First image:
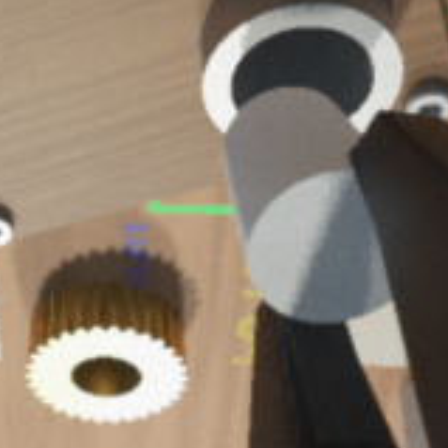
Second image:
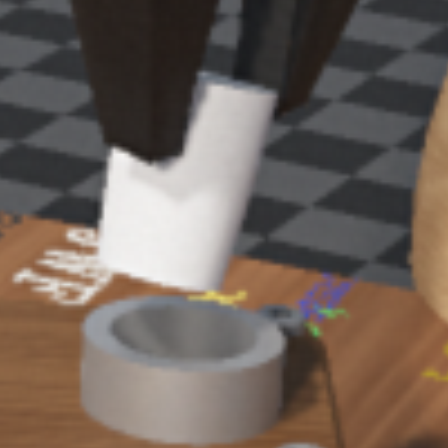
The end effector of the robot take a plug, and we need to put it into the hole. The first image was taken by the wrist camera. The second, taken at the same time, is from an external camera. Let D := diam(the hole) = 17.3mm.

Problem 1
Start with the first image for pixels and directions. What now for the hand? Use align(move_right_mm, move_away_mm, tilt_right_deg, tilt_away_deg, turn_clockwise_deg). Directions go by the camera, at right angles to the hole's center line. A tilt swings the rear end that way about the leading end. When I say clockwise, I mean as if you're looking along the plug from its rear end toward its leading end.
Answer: align(3.0, -2.2, -8, 15, 0)
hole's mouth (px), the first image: [301, 83]
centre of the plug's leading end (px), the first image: [284, 144]
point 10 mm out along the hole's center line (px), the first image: [311, 139]
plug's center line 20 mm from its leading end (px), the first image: [327, 229]
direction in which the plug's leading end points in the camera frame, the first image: [0.00, -0.48, 0.88]
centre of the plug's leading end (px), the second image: [158, 274]
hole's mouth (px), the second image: [183, 333]
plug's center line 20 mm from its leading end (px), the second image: [195, 109]
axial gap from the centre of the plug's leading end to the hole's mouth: 7.7 mm
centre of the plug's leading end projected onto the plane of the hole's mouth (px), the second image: [155, 336]
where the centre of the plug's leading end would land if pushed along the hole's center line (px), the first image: [278, 101]
